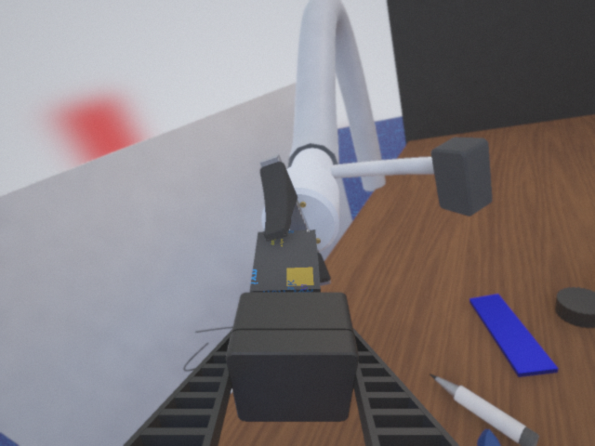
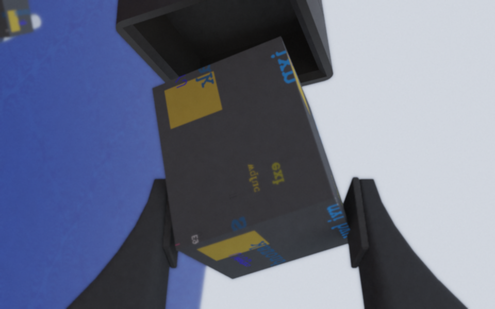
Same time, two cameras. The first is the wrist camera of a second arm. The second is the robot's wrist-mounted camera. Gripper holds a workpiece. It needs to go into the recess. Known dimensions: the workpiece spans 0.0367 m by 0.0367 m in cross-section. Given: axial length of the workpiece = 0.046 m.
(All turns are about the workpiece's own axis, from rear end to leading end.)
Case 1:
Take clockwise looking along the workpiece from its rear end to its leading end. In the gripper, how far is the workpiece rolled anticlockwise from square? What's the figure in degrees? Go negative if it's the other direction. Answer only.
19
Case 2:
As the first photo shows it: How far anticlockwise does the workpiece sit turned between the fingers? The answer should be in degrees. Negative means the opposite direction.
-19
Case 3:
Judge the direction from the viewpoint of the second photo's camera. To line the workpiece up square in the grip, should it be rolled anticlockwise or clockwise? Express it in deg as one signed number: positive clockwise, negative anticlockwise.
19
